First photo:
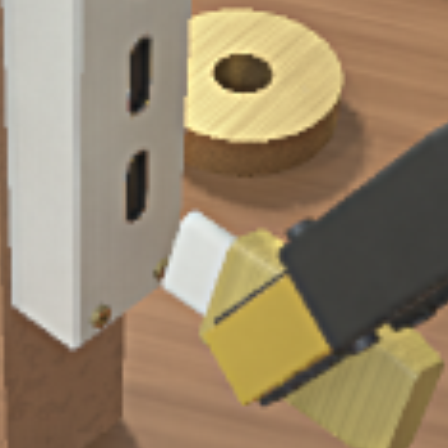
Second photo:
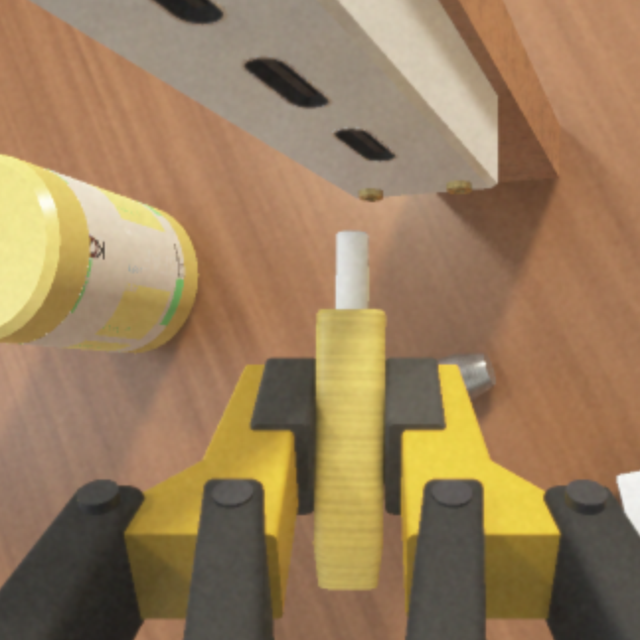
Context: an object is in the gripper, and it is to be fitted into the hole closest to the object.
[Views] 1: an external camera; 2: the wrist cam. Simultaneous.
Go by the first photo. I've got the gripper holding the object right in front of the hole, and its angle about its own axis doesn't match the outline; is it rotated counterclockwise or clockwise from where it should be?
It's rotated 21° clockwise from where it should be.

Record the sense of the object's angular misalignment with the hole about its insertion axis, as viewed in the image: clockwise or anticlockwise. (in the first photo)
clockwise

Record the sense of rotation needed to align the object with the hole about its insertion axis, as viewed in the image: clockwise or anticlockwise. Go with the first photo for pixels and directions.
anticlockwise

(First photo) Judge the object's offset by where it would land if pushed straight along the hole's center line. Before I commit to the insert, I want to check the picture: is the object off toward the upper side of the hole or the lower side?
It's off toward the lower side in the picture.
